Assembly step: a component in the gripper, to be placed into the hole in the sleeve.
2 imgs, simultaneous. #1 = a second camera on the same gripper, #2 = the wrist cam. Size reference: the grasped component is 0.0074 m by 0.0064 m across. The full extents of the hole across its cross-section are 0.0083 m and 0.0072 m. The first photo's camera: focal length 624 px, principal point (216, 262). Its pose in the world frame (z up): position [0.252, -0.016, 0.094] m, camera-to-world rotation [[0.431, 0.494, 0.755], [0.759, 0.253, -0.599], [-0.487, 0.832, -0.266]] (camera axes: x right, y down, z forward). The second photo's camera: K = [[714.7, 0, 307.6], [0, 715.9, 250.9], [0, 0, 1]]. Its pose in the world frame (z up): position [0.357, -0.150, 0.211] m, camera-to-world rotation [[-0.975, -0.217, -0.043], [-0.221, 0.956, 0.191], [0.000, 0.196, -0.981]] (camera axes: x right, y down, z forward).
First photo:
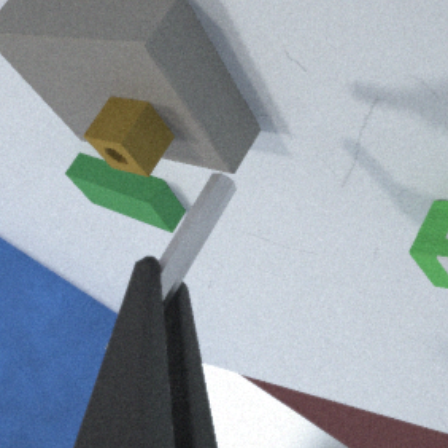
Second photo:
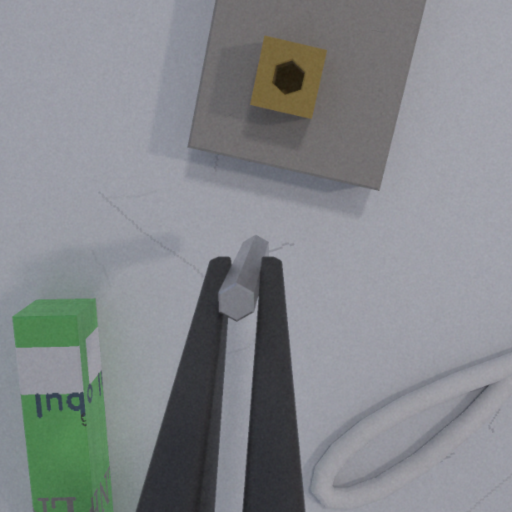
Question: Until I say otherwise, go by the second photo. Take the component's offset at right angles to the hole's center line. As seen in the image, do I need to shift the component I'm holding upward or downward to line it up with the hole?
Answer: upward

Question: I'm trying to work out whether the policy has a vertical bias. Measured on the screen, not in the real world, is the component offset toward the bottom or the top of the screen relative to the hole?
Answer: Bottom

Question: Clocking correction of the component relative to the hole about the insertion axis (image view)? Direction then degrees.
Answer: CW 13 deg

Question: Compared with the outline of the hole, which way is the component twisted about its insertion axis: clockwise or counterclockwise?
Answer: It's twisted counterclockwise.

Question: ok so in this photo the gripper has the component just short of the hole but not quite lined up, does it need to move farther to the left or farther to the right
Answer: farther to the right

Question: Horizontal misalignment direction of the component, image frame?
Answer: left

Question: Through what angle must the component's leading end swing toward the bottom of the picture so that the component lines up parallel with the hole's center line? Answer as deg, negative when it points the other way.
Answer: 0

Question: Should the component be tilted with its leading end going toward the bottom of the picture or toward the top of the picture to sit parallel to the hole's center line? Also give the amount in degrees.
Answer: 0°

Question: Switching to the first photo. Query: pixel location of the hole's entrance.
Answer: (116, 156)

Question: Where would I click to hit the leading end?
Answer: (225, 180)

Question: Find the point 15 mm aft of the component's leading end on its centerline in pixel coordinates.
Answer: (195, 228)

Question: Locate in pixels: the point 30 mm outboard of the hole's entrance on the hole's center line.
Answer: (59, 240)

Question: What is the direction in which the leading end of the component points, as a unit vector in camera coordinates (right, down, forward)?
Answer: [0.49, -0.83, 0.27]

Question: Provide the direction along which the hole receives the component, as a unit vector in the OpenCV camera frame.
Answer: [0.49, -0.83, 0.27]

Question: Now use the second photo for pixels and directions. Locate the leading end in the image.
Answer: (256, 248)

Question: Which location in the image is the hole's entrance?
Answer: (288, 77)

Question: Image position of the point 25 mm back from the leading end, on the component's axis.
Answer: (247, 270)

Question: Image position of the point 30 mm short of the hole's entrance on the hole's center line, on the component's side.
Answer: (284, 71)

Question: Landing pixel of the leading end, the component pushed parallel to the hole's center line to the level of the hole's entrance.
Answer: (256, 248)

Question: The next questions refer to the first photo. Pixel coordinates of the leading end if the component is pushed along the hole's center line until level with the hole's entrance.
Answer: (225, 179)
